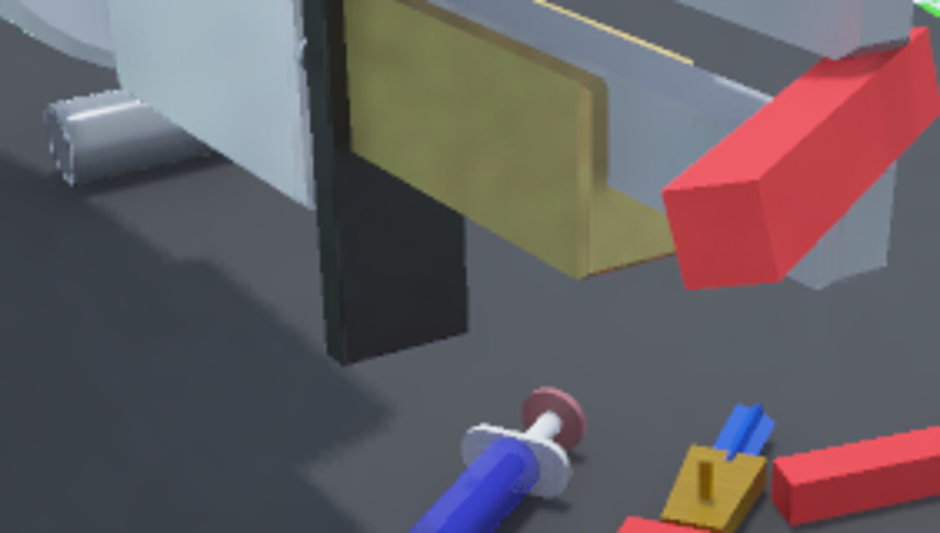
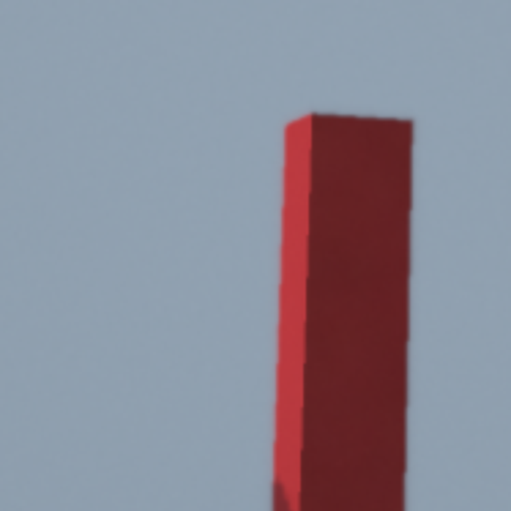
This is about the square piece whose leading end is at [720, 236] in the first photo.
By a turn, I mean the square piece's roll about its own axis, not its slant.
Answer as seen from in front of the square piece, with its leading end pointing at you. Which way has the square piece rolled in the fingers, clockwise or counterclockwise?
counterclockwise
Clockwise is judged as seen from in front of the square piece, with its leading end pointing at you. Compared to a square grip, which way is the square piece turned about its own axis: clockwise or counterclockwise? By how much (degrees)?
counterclockwise, 16.5°
